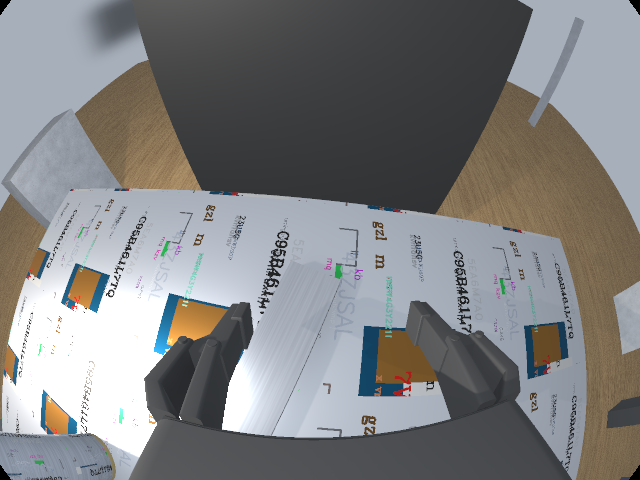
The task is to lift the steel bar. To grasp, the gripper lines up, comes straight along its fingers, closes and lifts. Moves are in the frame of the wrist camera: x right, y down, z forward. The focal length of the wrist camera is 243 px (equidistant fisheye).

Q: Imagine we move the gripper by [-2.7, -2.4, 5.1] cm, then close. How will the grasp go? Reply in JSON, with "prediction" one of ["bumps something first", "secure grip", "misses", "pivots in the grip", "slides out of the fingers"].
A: {"prediction": "pivots in the grip"}

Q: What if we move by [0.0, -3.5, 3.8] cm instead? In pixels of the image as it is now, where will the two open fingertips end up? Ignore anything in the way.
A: [264, 254] and [391, 255]

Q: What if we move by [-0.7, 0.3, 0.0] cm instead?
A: [241, 322] and [396, 321]

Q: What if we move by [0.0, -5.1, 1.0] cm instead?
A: [254, 230] and [404, 231]
